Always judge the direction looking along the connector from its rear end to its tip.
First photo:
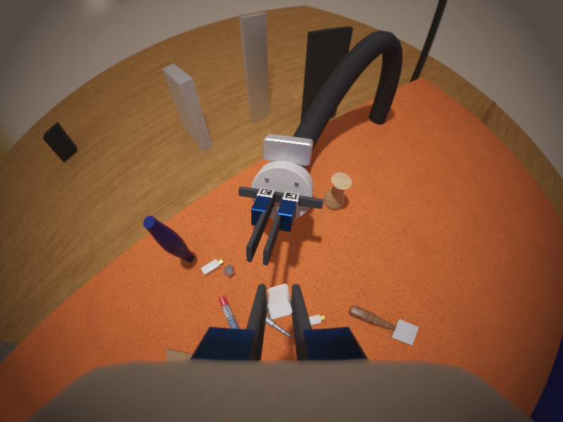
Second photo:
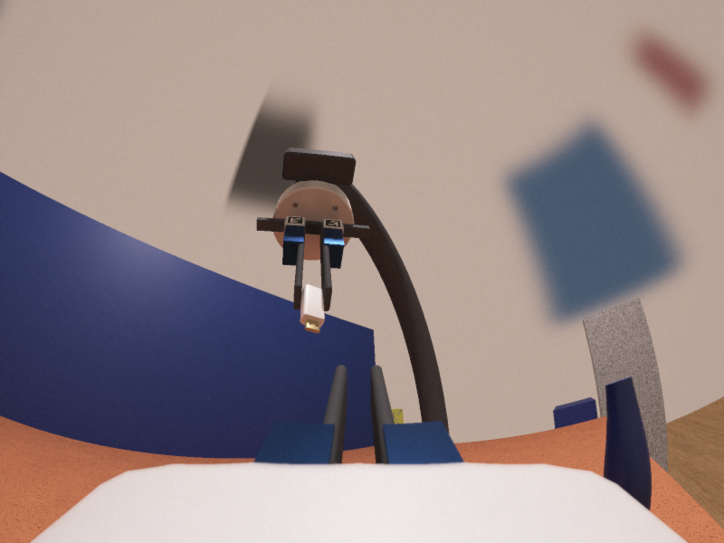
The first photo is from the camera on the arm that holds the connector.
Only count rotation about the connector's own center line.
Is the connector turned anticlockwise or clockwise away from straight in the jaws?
anticlockwise

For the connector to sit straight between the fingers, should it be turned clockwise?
yes
